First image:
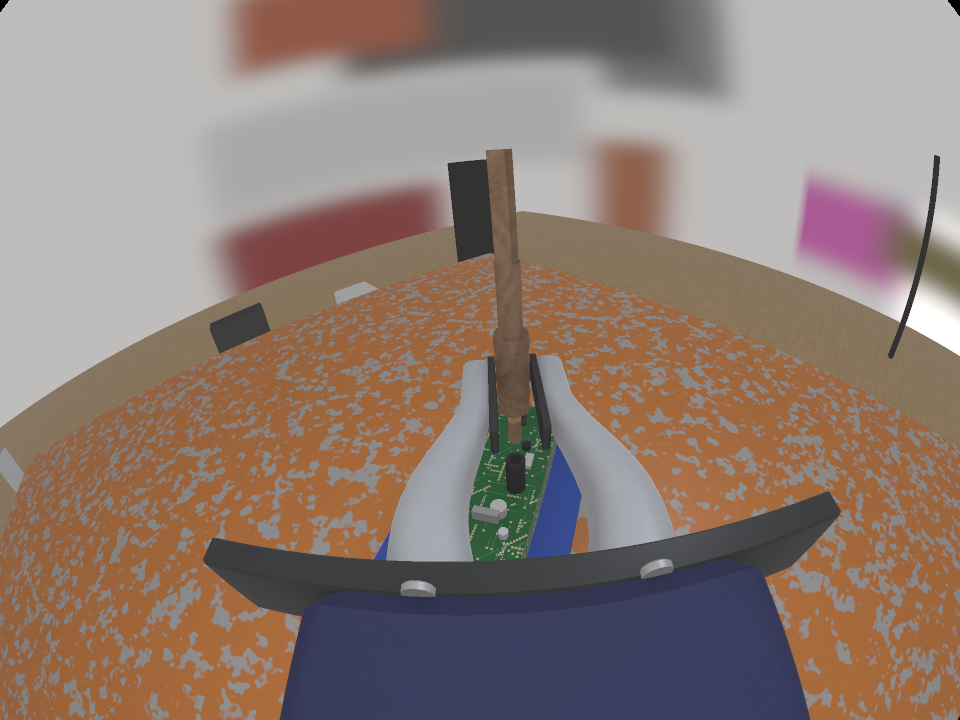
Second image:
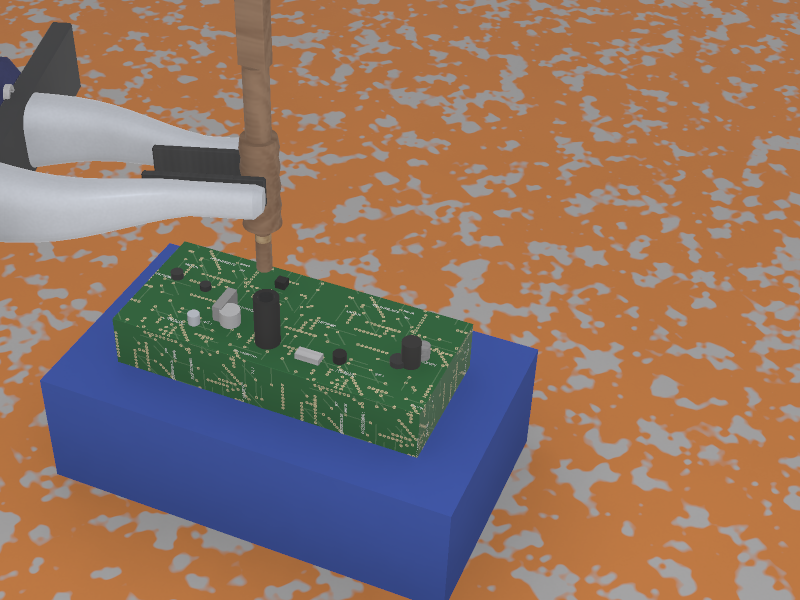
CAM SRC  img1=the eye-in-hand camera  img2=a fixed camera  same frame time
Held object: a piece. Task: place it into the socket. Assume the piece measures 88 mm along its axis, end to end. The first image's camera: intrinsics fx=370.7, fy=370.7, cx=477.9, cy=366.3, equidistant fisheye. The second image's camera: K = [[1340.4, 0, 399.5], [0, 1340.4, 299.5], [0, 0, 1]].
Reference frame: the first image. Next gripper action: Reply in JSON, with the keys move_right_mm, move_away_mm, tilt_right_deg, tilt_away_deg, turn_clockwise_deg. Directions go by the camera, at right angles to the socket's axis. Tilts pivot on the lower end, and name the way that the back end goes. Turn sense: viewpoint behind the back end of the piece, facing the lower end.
{"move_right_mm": -0.1, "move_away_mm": 0.0, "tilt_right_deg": 0, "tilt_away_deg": 0, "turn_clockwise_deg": 0}
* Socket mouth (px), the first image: (515, 459)
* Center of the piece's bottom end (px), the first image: (515, 440)
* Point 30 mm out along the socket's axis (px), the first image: (513, 392)
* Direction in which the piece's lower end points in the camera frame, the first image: [0.09, 0.83, 0.55]
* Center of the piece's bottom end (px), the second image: (264, 268)
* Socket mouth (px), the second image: (266, 297)
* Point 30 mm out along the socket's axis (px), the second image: (262, 205)
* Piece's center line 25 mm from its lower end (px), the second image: (261, 189)
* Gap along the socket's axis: 9.9 mm
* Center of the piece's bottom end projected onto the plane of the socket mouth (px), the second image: (265, 297)
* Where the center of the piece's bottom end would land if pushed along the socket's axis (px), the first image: (515, 459)
